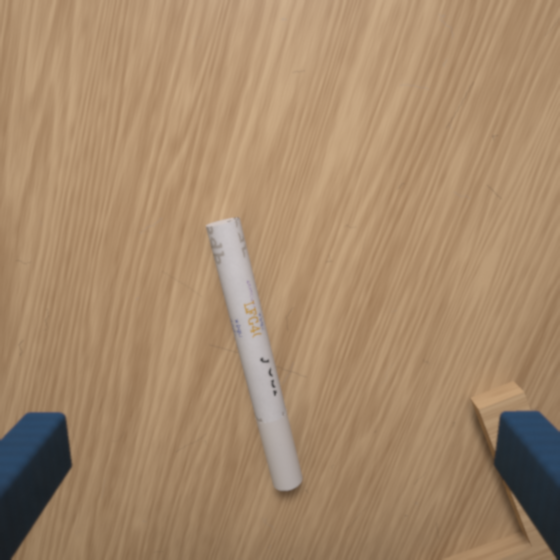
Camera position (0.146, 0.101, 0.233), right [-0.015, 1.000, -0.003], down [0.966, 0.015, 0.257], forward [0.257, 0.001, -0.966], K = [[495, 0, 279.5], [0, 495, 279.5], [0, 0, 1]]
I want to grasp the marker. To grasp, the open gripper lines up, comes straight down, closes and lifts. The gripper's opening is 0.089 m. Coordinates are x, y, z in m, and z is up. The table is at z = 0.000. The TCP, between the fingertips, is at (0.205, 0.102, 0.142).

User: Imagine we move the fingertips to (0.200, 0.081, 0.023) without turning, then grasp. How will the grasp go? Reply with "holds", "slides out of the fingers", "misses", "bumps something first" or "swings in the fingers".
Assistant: misses

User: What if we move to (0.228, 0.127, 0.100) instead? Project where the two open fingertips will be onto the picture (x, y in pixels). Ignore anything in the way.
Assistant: (215, 428) and (510, 427)
